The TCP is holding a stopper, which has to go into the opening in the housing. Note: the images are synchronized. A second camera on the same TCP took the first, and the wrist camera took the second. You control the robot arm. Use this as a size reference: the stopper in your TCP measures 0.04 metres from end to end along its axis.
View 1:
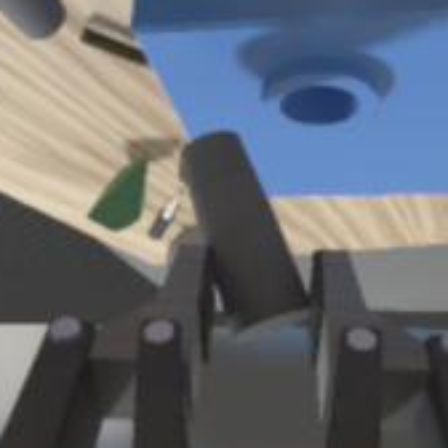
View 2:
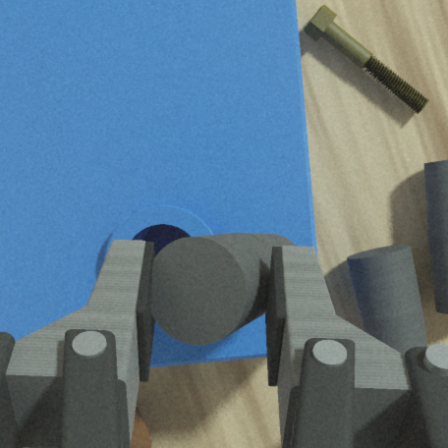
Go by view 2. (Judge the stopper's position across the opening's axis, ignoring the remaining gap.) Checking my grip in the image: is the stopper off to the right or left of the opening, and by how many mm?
Right, 23.1 mm
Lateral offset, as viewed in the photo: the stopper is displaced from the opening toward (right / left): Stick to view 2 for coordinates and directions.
Right
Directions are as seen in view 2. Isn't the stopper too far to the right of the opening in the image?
Yes
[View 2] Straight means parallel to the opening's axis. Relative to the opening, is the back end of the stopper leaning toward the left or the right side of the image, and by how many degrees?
Toward the left side, 21 degrees
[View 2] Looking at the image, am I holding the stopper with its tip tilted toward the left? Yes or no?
No
